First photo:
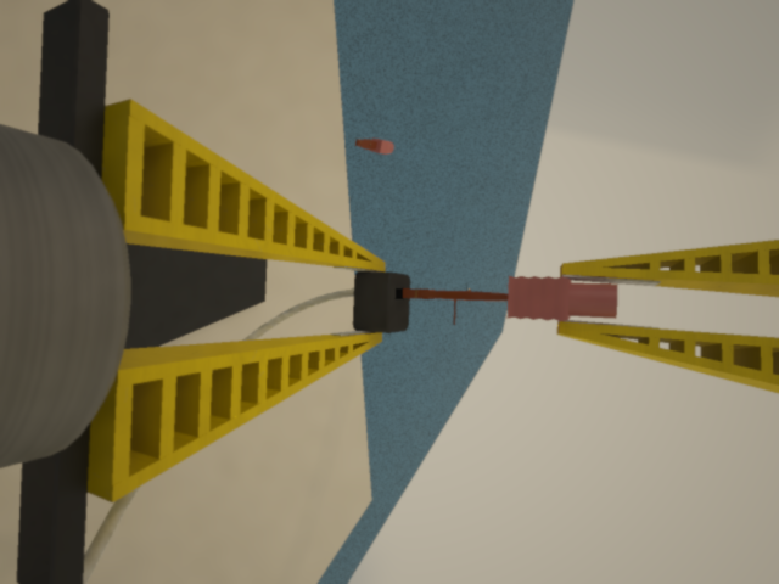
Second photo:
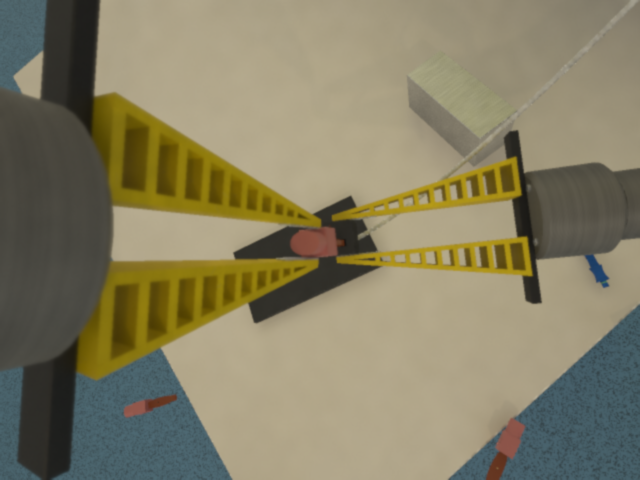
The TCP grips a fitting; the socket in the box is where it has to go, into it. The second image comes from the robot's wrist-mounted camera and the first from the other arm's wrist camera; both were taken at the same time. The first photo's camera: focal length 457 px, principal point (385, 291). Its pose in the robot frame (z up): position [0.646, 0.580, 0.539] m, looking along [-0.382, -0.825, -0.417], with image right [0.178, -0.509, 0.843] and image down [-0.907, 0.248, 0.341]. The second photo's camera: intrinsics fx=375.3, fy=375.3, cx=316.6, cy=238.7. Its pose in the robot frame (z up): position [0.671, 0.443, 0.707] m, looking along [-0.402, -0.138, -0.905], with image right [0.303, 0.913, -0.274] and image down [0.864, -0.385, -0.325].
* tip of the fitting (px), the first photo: (406, 293)
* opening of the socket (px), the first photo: (399, 293)
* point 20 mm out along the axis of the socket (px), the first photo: (445, 295)
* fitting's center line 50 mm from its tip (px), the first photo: (532, 298)
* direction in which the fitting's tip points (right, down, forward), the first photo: [-0.91, -0.03, 0.42]
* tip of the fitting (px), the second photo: (338, 243)
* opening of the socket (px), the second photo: (339, 243)
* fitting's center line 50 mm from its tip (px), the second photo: (319, 243)
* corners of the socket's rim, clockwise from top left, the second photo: (333, 240), (345, 239), (346, 246), (334, 247)
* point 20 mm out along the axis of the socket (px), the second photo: (333, 243)
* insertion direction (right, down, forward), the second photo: [0.27, 0.02, 0.96]
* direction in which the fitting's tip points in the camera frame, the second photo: [0.27, 0.01, 0.96]
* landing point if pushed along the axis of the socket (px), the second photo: (339, 243)
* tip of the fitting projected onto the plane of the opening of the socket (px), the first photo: (399, 293)
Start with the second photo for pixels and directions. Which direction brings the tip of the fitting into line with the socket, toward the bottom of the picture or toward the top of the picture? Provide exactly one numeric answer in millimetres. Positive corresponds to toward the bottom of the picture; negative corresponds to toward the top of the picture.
-0.2
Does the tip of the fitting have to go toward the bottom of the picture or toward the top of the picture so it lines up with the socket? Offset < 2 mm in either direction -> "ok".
ok
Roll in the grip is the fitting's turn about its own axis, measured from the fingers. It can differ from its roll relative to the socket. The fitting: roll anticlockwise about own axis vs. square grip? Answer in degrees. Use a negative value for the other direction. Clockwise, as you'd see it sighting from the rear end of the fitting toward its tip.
+10
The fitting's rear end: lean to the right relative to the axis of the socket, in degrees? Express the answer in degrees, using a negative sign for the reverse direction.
0
